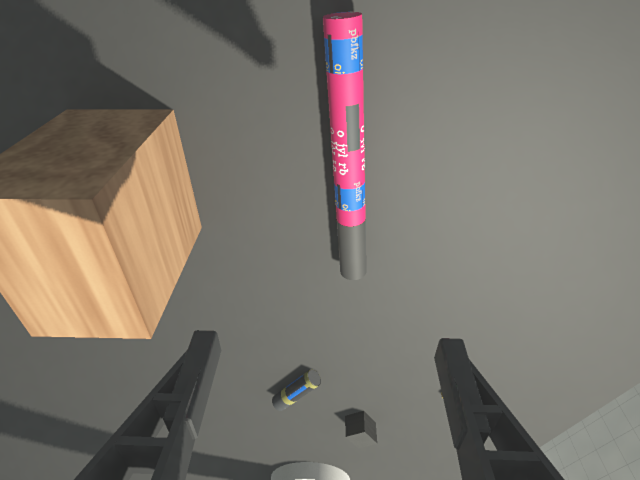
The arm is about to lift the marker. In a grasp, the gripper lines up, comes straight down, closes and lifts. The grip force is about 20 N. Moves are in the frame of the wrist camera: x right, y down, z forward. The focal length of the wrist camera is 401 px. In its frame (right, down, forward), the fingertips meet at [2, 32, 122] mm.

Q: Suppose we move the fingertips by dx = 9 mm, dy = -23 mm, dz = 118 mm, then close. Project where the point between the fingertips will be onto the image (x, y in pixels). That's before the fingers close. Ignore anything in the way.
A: [339, 254]

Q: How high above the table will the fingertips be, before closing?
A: 8 mm

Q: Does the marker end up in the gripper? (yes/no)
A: yes

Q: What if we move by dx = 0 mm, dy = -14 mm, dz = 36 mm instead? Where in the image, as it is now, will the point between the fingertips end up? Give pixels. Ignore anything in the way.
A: [325, 284]

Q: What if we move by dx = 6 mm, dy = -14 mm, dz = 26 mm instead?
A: [340, 287]
